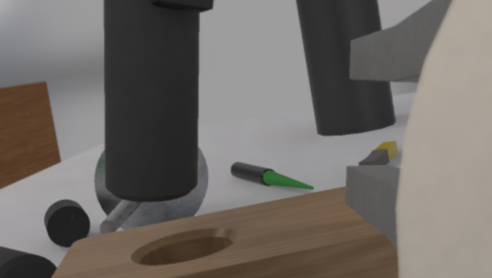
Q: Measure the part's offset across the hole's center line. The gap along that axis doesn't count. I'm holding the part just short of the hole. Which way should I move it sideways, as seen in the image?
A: Right.
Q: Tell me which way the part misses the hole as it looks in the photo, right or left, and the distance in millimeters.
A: Left, 6.5 millimeters
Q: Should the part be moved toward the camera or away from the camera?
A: toward the camera
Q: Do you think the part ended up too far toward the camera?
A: No
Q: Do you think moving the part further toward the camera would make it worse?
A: No
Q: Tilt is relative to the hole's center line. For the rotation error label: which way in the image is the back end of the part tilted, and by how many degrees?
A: Right, 10°
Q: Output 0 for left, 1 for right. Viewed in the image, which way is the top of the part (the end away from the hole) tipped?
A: 1
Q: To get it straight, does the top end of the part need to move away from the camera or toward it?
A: Away
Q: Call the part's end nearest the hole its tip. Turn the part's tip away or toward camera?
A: toward
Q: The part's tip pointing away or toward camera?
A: away
